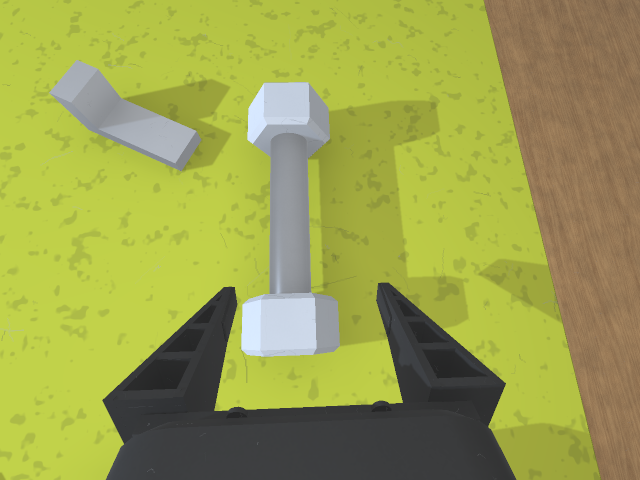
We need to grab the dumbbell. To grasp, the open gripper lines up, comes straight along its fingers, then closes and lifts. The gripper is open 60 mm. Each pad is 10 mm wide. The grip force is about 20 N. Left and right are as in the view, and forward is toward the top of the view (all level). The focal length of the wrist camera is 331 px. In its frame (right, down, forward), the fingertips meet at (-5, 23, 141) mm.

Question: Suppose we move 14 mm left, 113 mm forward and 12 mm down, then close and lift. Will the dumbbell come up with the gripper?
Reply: No.

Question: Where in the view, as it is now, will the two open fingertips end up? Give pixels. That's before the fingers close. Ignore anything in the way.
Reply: (229, 91) and (338, 90)

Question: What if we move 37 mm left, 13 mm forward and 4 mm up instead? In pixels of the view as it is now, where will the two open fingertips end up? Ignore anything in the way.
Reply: (146, 263) and (290, 259)

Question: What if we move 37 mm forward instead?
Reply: (241, 212) and (373, 210)

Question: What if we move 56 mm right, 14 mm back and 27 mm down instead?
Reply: (359, 330) and (477, 326)
